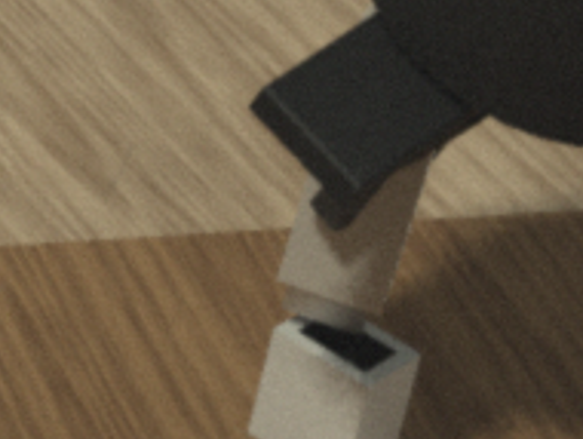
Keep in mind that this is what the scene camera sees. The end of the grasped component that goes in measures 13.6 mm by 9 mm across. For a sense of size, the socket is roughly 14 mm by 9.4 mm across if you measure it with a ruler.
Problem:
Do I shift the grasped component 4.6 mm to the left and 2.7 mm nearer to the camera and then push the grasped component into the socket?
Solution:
No. That move goes the wrong way. Tilt the grasped component's back end 2.0° to the left and 9.3° further from the camera, pivoting on its tip. Turn it 23.9° clockwise, as seen from its back end. Move the grasped component 4.6 mm to the right and 2.7 mm nearer to the camera. Then slide it straight in.
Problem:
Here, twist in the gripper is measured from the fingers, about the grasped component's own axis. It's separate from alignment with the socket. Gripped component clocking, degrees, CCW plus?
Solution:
+23.9°
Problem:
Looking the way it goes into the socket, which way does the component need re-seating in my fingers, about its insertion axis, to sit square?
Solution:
Clockwise
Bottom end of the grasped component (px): x=327, y=305
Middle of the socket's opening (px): x=347, y=341
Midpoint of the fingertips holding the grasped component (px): x=363, y=191
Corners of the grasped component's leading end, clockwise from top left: x=296, y=275, x=371, y=301, x=359, y=335, x=282, y=308
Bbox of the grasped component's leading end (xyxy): [282, 275, 371, 335]
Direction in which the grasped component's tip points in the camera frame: [-0.10, 0.74, 0.66]
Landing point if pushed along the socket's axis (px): x=322, y=325
